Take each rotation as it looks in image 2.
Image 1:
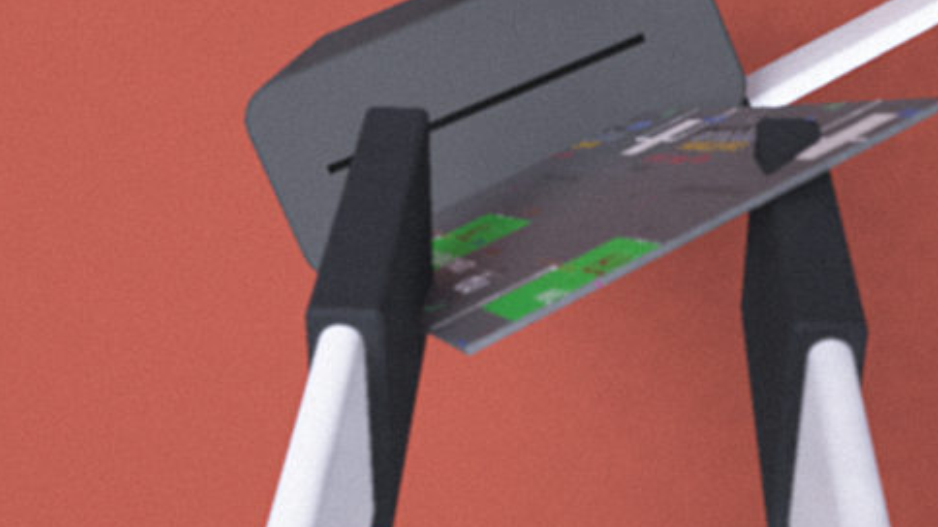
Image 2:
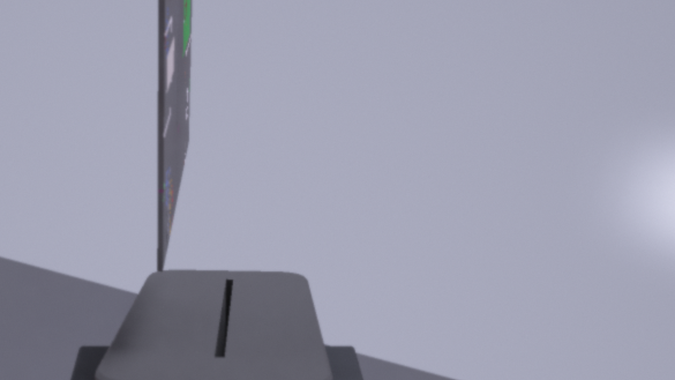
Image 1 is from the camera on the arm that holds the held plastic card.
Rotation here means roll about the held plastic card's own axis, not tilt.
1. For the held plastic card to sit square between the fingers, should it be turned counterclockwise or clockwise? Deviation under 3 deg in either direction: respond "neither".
clockwise
